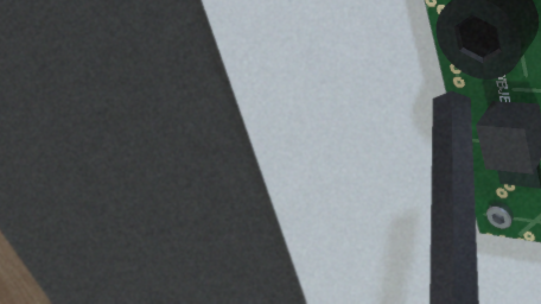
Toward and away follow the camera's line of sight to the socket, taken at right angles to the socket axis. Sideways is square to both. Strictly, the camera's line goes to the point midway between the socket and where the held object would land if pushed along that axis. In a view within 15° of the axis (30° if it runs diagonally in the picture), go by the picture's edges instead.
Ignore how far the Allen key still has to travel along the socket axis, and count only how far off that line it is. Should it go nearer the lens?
Yes
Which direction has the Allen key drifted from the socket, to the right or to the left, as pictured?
It has drifted to the right.
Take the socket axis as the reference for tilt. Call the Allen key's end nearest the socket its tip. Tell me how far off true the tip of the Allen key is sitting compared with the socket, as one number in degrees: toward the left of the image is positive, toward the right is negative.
28°
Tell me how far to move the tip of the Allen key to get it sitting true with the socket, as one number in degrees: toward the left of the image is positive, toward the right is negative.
-28°
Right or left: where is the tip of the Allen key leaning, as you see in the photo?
left
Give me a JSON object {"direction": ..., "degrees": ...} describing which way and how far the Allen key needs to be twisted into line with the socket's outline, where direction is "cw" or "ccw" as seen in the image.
{"direction": "ccw", "degrees": 15}
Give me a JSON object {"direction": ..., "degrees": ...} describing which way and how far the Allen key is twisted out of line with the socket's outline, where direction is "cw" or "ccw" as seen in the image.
{"direction": "cw", "degrees": 15}
